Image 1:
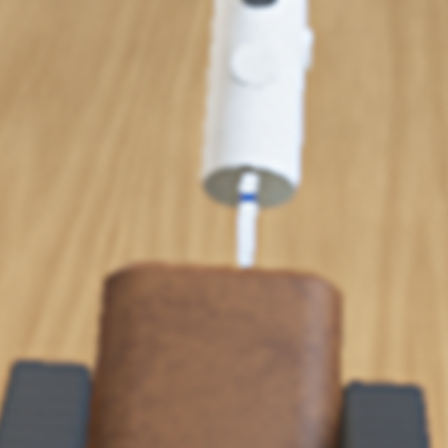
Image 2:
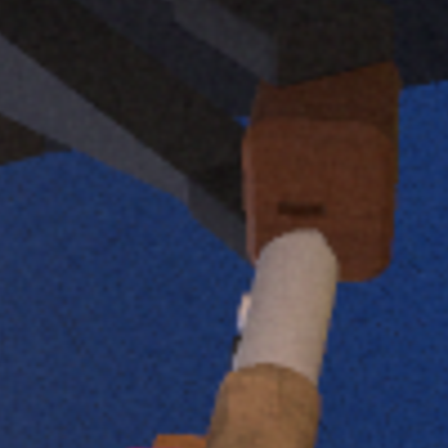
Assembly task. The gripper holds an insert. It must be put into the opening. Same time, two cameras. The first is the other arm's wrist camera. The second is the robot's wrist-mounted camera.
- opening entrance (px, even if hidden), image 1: (228, 294)
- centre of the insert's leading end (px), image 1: (244, 270)
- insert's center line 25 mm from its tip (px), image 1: (259, 13)
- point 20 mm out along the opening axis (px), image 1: (241, 85)
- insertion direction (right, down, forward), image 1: [-0.06, 0.91, -0.42]
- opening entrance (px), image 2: (302, 211)
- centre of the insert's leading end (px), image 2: (306, 232)
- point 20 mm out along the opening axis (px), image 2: (284, 307)
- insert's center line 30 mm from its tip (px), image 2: (272, 390)
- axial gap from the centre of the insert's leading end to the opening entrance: 3 mm
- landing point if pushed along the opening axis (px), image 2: (308, 221)
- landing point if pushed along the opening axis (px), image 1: (242, 299)
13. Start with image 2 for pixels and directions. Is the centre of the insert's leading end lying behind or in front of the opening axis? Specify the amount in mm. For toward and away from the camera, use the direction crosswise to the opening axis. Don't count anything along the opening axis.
behind, 1 mm
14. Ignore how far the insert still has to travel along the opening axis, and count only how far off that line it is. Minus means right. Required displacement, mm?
1 mm
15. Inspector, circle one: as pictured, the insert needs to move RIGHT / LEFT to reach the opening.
Left
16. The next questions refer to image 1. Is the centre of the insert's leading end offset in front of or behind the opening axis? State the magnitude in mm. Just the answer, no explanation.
behind, 1 mm
